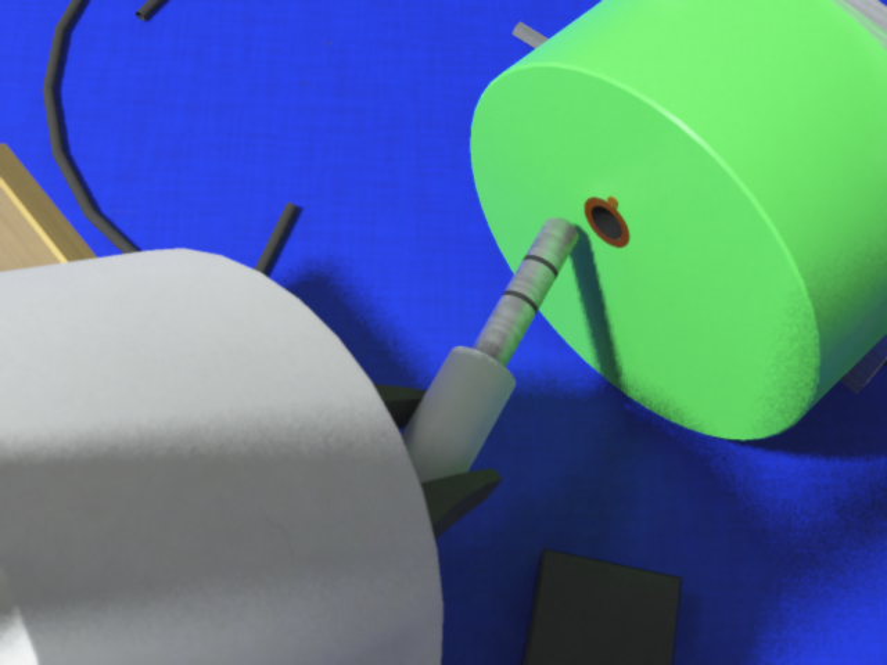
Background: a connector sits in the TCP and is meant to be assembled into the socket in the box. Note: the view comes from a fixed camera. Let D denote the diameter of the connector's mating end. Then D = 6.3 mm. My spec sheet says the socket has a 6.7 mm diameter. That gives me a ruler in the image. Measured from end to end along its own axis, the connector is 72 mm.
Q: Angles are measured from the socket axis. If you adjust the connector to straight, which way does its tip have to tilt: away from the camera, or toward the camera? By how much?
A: Toward the camera, 2 degrees
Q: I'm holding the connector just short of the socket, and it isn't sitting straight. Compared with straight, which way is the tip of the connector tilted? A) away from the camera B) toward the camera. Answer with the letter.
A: A
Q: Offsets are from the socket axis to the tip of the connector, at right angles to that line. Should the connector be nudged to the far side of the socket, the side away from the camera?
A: No
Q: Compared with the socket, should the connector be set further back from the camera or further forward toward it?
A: Further forward
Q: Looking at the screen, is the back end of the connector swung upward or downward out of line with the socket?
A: downward
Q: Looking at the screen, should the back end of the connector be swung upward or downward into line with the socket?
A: upward
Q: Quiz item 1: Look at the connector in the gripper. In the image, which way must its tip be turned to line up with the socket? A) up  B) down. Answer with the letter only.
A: B
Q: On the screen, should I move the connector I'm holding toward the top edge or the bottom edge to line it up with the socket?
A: bottom
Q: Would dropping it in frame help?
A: Yes
